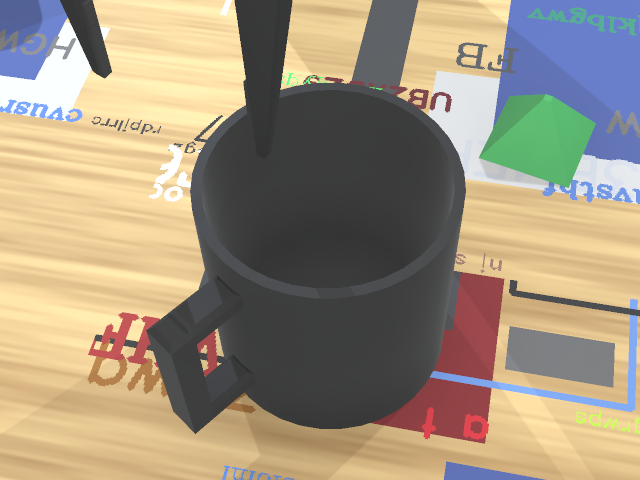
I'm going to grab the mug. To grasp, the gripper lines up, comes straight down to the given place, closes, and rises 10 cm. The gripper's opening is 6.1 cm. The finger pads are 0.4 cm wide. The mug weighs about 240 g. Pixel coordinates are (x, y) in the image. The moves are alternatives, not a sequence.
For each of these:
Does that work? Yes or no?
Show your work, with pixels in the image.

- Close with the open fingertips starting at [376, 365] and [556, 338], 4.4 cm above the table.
Way in: a finger hits the mug at [378, 290].
Answer: No

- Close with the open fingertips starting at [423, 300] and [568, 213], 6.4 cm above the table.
Way in: a finger hits the mug at [428, 260].
Answer: No
